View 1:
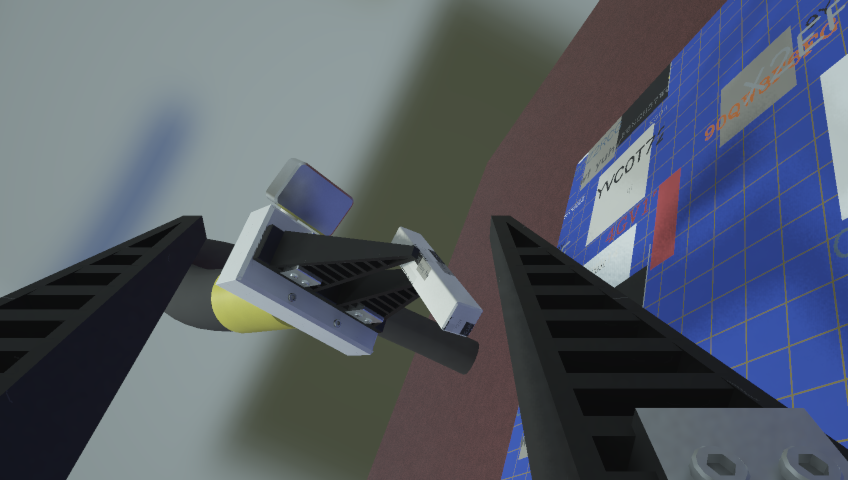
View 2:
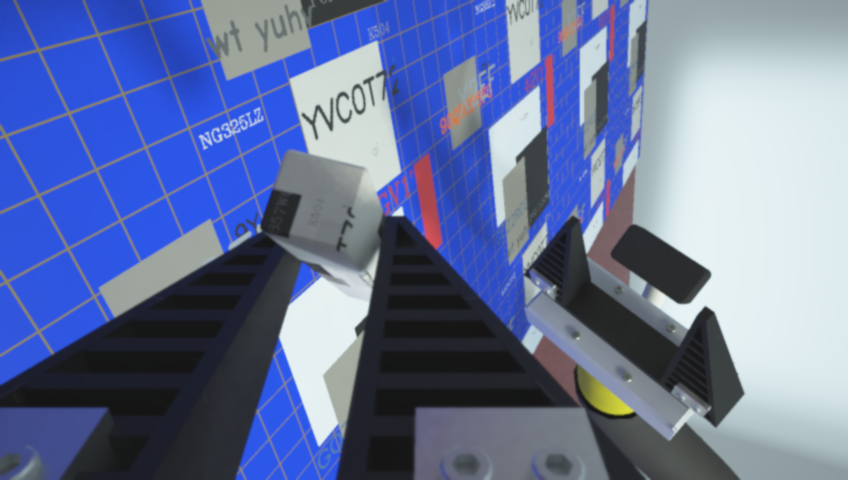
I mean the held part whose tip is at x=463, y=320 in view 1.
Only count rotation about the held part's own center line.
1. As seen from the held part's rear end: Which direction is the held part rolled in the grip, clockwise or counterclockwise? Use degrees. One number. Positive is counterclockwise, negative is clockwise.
-15
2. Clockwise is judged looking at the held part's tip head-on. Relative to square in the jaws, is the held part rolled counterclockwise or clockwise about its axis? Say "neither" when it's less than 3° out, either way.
counterclockwise
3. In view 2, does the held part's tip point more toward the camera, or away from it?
away
